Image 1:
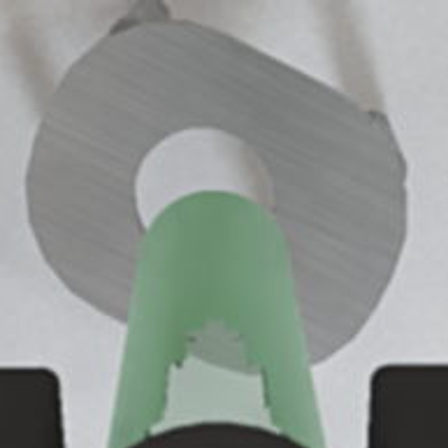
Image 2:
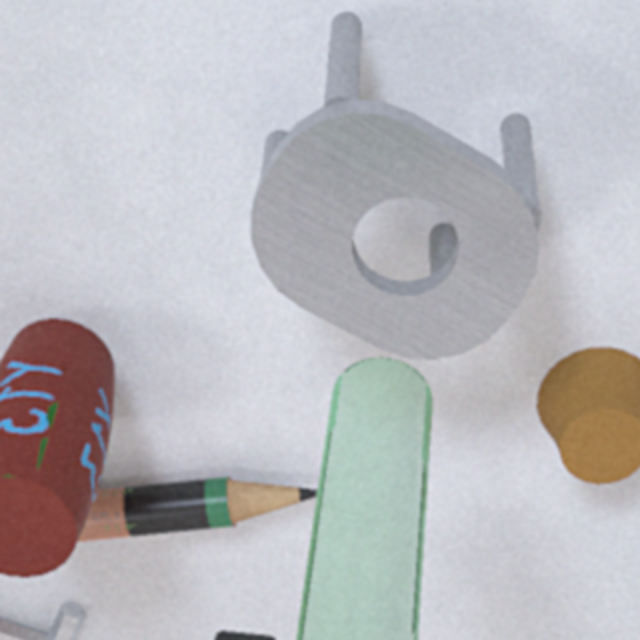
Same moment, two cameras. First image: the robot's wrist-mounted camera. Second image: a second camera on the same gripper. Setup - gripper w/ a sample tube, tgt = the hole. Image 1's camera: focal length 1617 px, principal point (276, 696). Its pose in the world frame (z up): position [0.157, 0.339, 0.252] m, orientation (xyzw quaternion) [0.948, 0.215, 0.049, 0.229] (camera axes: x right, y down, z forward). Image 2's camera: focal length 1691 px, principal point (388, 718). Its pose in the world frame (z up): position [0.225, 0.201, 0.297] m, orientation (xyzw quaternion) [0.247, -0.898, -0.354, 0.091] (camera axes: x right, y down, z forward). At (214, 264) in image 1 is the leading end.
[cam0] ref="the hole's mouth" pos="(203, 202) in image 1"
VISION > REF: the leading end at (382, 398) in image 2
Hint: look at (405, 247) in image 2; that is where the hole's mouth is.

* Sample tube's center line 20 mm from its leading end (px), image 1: (214, 321)
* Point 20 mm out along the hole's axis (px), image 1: (194, 238)
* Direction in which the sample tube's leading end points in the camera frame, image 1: [-0.04, -0.46, 0.89]
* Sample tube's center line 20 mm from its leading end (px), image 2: (373, 483)
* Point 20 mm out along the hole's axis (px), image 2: (404, 315)
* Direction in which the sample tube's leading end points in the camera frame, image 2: [0.05, -0.67, 0.74]
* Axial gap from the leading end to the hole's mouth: 40 mm
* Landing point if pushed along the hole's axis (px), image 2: (385, 255)
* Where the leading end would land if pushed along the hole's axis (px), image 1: (227, 187)
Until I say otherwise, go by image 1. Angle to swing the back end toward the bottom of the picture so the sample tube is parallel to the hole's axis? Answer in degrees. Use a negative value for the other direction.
-0.4
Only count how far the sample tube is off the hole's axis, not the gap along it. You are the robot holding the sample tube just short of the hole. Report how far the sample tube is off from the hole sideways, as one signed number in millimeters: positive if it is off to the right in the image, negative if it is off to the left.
+3 mm
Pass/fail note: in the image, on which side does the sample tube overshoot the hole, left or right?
Right
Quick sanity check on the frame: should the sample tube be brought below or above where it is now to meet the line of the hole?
Below
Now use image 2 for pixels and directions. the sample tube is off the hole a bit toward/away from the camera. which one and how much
away, 1 mm
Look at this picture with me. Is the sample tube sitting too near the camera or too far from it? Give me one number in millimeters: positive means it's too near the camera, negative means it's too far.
-1 mm
